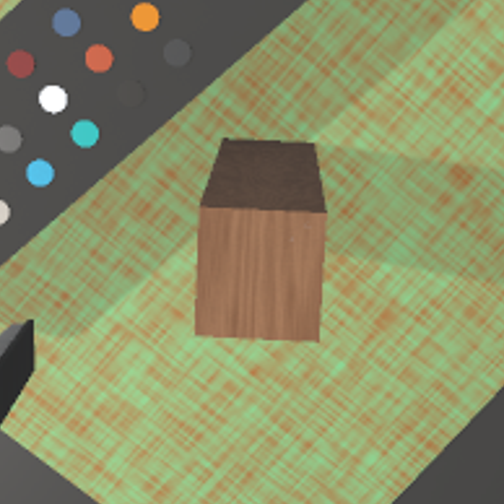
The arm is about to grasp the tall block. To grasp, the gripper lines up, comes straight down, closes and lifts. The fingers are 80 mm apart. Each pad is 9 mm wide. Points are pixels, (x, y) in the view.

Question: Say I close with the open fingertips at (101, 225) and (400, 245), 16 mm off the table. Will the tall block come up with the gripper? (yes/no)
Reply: yes
